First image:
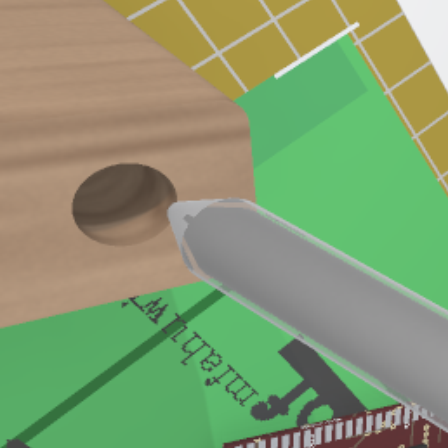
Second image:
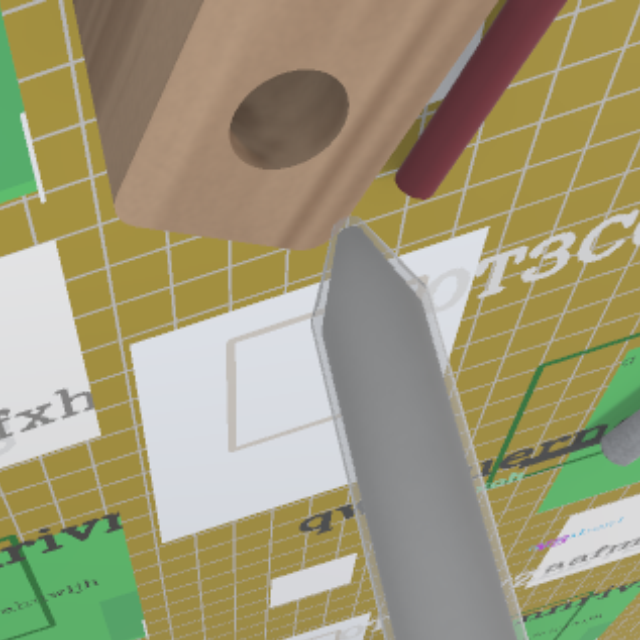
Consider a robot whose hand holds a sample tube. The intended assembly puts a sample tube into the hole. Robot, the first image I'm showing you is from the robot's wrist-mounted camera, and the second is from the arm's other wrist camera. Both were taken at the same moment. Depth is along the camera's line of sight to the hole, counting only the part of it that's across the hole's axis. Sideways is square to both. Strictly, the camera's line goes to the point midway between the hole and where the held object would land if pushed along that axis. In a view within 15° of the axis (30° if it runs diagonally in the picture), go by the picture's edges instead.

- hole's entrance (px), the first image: [126, 205]
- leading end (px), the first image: [178, 211]
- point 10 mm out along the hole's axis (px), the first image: [170, 248]
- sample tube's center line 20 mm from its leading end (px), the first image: [310, 289]
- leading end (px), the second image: [347, 225]
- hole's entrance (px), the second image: [288, 121]
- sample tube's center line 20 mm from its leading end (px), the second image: [406, 455]
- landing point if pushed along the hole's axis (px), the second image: [318, 142]
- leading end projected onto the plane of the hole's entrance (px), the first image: [136, 172]
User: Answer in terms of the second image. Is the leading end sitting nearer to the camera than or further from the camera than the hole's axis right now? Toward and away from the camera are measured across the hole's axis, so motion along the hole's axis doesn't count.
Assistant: further
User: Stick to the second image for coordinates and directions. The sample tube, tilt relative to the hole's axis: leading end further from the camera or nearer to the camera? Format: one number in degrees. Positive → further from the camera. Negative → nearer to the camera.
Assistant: -8
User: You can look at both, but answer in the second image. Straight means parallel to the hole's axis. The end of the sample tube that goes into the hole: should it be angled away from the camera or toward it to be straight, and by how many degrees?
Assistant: Away from the camera, 8°
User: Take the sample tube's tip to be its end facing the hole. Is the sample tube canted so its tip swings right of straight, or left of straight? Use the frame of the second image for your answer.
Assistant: Right
